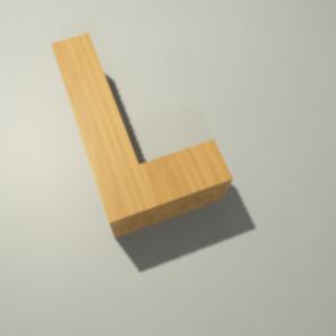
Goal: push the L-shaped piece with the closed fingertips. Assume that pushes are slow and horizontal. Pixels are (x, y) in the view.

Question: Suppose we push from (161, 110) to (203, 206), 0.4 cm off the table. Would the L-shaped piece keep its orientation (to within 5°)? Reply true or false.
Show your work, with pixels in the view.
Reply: In the view, it goes mostly down.
The center of mass is at (121, 144). Projected to the push's height, it's at (123, 151).
The push's line passes right of the center of mass.
Pushing down, right of the center of mass, turns it clockwise.
Answer: false
